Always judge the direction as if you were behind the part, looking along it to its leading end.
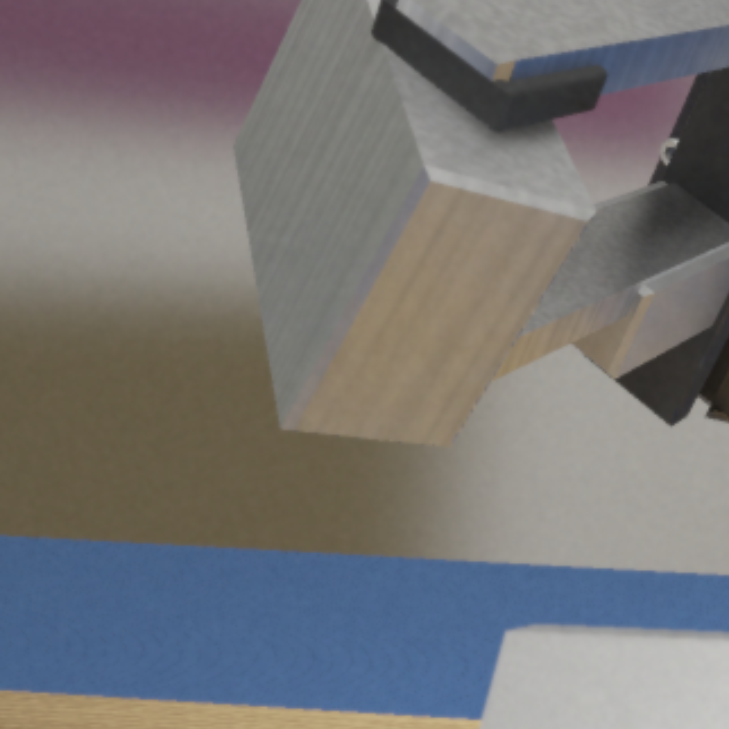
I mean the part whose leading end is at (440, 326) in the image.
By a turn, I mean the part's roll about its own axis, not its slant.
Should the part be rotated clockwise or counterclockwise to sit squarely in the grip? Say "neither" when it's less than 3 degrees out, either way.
clockwise
